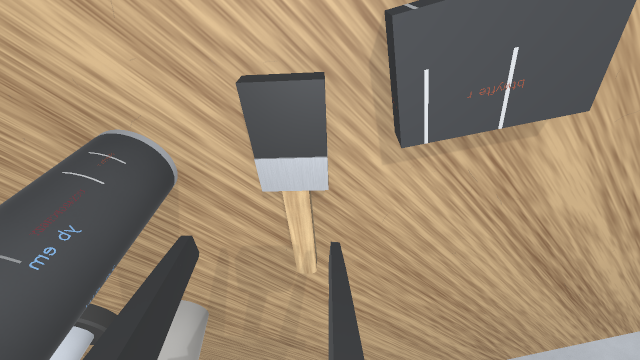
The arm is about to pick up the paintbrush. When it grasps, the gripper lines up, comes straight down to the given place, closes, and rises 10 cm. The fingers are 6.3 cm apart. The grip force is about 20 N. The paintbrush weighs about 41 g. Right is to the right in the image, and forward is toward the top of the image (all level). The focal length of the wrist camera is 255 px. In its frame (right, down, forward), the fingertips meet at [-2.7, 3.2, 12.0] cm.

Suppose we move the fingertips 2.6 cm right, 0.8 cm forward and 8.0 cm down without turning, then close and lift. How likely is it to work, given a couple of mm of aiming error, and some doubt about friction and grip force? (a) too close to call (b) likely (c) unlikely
c

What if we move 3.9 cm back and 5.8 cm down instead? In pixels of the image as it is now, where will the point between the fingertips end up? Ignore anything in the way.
[285, 213]

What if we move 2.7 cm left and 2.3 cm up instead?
[184, 294]
